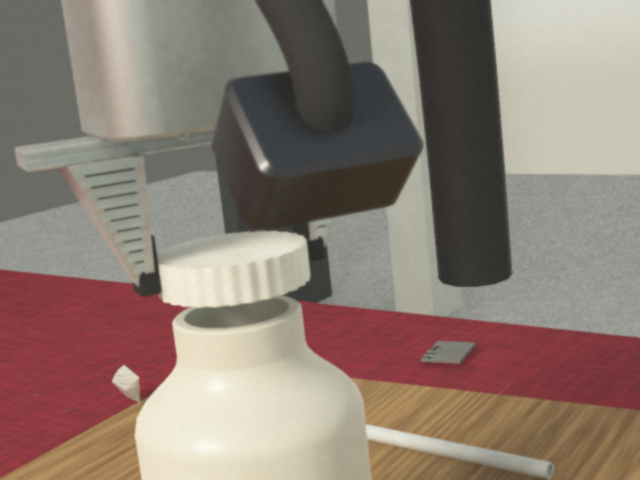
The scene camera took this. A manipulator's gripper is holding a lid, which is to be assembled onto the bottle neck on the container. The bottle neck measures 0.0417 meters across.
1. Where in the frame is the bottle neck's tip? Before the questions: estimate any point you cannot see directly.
(236,311)

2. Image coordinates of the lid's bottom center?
(234,284)

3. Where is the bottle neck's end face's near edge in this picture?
(239,329)

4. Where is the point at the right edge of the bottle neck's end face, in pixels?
(298,303)

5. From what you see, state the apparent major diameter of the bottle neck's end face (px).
124 px

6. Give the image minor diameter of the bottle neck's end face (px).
34 px

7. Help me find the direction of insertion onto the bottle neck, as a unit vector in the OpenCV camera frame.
[0.11, 0.97, 0.21]

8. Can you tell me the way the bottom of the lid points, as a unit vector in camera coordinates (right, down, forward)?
[0.10, 0.97, 0.21]

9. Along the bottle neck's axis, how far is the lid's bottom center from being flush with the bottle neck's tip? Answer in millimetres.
9.1 mm

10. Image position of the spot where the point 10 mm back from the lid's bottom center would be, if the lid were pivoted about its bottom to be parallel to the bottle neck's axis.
(230,254)

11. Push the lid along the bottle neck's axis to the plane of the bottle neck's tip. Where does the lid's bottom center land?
(238,312)

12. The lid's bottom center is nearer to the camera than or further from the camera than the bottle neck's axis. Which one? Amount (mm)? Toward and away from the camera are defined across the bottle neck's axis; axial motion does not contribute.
Nearer, 0.6 mm

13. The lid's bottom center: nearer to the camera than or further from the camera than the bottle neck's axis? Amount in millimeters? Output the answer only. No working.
Nearer, 0.6 mm

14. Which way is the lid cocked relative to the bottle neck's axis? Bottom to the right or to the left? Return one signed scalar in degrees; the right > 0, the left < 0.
0
